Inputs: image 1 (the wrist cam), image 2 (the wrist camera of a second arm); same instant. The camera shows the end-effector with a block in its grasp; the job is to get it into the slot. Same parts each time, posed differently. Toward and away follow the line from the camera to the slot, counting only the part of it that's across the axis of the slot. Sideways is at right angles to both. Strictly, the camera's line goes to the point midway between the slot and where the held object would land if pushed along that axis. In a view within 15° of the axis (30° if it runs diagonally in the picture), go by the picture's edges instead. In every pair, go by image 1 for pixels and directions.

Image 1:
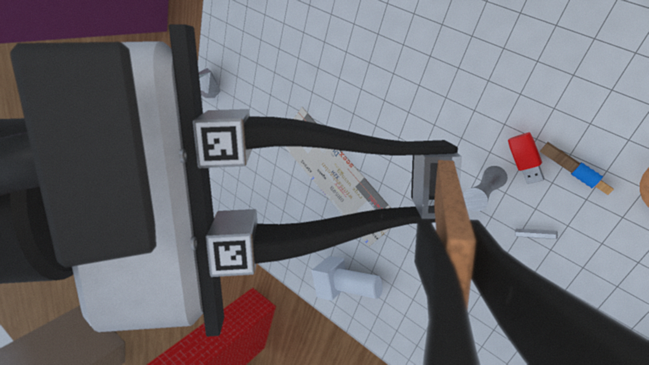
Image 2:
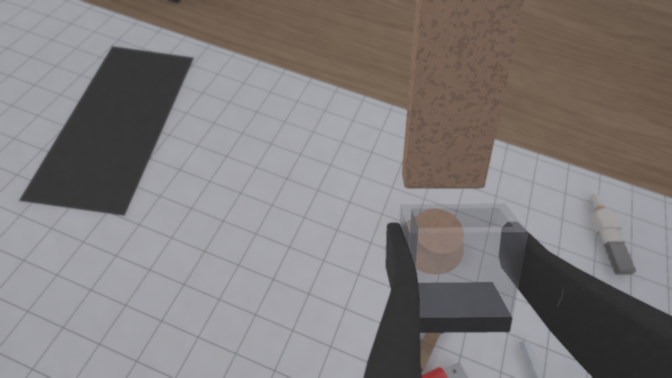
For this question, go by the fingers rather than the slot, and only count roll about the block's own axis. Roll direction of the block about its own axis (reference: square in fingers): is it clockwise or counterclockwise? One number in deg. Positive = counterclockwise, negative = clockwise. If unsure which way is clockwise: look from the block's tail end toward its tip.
0
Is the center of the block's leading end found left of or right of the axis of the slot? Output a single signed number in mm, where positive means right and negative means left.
-1.6
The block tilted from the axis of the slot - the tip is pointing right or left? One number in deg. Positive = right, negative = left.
+11
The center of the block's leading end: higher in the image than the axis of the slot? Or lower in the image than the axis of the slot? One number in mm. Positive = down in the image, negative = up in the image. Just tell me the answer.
-5.3
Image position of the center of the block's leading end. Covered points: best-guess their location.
(443, 181)

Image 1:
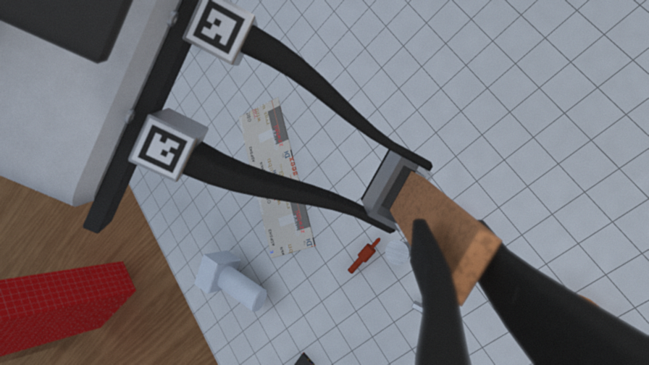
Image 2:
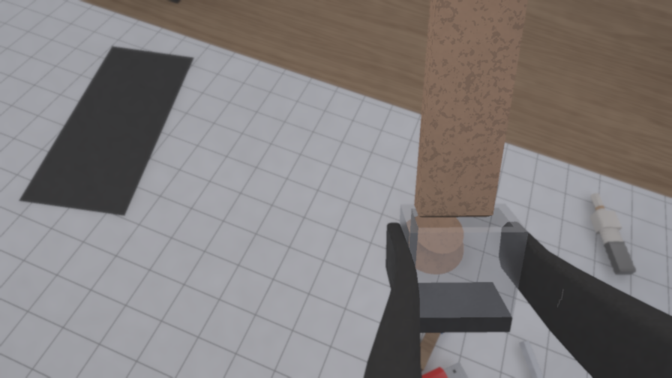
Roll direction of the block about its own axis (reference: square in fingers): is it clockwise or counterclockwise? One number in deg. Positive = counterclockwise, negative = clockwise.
-27
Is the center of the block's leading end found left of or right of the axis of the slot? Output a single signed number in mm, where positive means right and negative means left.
+1.9
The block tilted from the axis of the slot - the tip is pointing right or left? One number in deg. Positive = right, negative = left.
+1
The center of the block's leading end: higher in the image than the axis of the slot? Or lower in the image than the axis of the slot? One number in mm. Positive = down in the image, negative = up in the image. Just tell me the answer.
-0.7
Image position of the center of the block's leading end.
(406, 193)

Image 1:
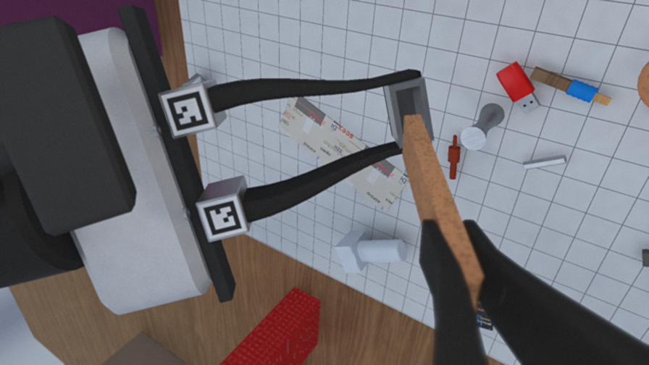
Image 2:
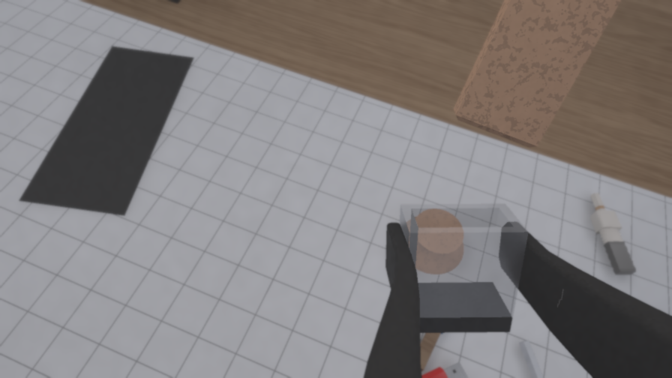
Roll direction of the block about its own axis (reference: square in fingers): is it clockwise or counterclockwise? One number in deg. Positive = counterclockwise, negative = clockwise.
+4
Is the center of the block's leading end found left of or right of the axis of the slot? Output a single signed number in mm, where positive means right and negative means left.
-3.7
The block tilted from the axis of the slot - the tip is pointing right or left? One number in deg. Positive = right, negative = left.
-2
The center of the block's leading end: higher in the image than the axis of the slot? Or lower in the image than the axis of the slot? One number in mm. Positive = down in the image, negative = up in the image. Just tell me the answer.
+3.8
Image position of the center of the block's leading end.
(410, 134)

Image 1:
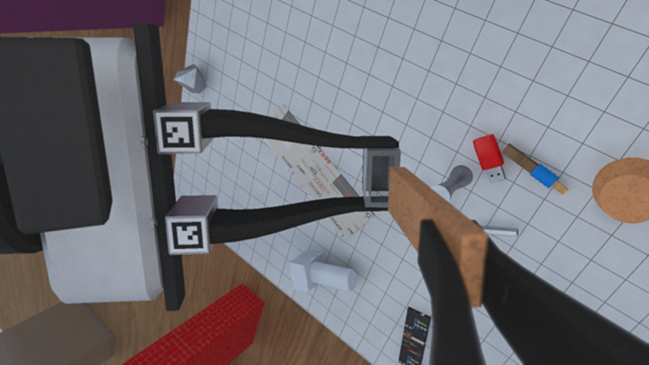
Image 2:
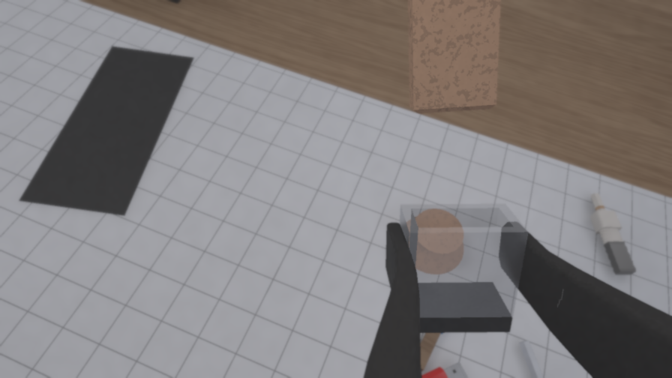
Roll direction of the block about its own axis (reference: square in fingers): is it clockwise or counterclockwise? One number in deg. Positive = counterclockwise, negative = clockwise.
0
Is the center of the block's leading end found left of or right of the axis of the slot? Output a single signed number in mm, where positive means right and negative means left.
+3.4
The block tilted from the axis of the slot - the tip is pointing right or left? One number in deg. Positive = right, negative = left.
-6
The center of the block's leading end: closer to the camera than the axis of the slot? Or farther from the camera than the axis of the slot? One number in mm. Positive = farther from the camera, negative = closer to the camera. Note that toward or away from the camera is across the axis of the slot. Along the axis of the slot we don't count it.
-2.6
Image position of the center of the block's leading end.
(395, 188)

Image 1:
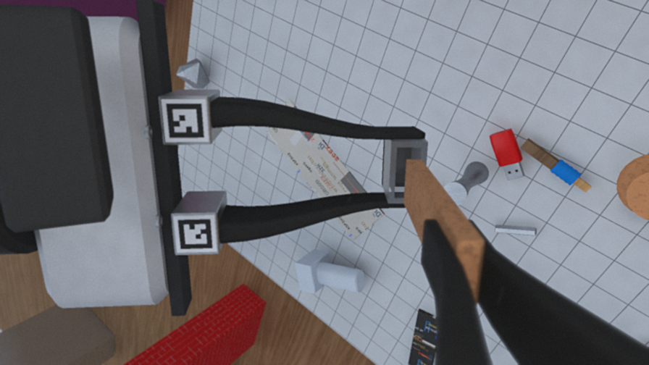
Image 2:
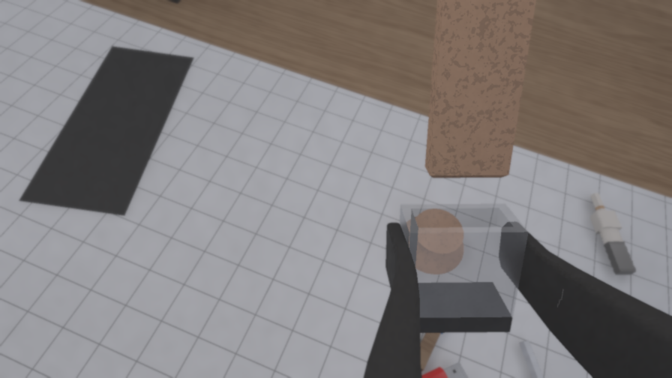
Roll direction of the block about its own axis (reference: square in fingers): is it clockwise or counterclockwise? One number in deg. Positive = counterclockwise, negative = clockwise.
0
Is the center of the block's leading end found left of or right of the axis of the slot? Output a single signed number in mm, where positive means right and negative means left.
0.0
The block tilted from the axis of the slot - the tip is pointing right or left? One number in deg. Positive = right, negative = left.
0
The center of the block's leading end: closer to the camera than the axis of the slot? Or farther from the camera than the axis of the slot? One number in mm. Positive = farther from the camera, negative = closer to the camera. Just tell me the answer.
0.0
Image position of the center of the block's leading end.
(412, 180)

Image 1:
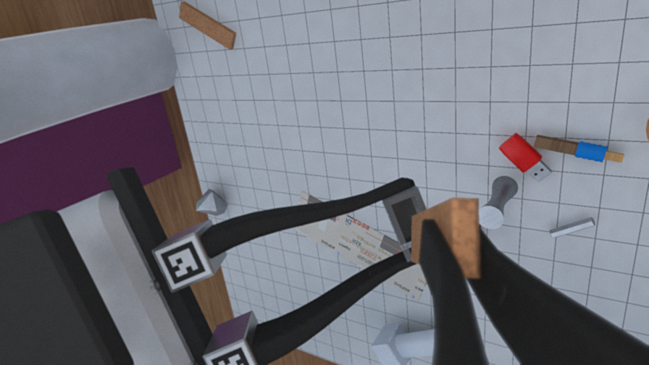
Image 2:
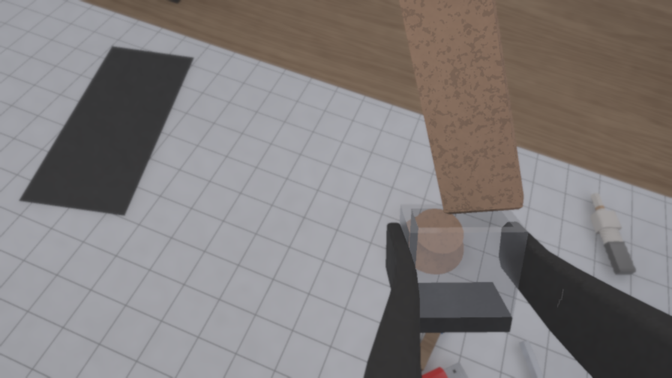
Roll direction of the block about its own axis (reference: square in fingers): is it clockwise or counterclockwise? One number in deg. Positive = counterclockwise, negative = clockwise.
-1
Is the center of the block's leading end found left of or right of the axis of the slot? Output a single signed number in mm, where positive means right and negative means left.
+2.0
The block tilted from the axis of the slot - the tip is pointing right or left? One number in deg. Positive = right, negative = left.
+2
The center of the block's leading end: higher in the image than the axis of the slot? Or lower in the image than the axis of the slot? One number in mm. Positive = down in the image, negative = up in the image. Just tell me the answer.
+4.6
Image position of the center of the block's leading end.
(418, 239)
